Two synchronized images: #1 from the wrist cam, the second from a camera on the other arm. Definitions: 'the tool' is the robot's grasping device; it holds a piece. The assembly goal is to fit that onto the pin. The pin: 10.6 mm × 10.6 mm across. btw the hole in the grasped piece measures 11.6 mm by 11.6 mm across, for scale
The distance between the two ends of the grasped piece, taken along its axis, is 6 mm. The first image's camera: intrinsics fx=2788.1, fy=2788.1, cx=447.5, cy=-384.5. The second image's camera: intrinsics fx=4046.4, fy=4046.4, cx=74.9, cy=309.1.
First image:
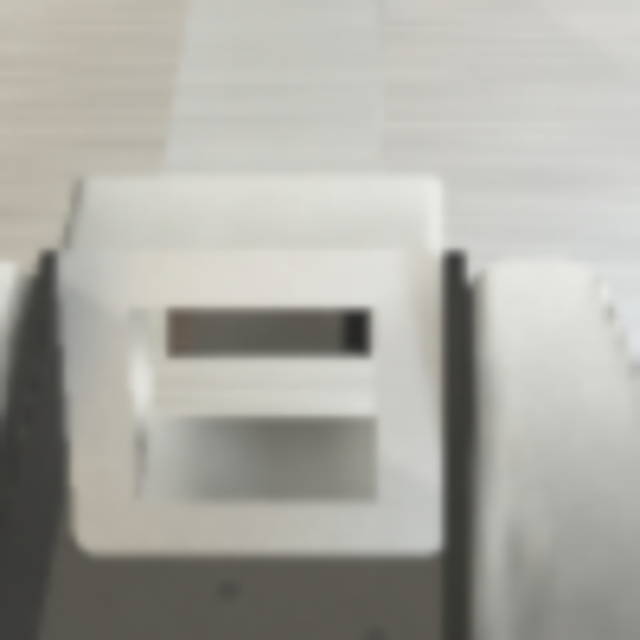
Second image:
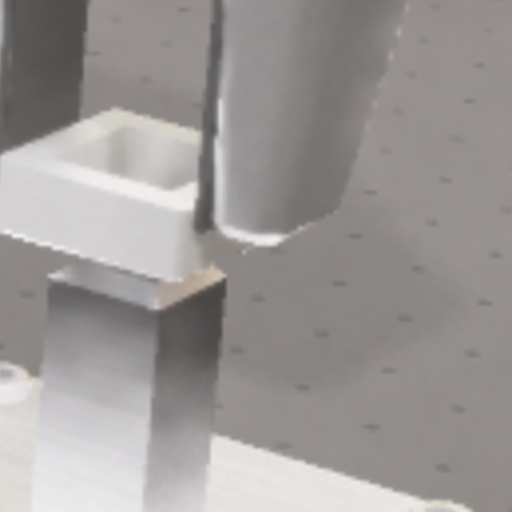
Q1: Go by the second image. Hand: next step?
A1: It's lined up and straight, so guide it straight on.
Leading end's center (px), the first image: [262, 323]
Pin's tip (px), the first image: [265, 292]
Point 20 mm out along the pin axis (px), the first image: [237, 573]
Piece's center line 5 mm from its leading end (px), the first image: [256, 388]
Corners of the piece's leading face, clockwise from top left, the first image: [72, 172], [442, 172], [443, 466], [91, 466]
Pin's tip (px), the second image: [140, 259]
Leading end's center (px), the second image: [141, 229]
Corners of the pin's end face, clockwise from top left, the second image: [76, 260], [125, 236], [203, 259], [155, 283]
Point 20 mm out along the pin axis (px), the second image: [160, 27]
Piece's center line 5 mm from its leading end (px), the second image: [146, 172]
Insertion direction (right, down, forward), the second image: [-0.08, 0.93, 0.36]
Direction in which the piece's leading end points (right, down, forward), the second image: [-0.07, 0.93, 0.36]
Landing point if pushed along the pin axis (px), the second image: [139, 260]
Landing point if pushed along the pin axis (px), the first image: [265, 290]
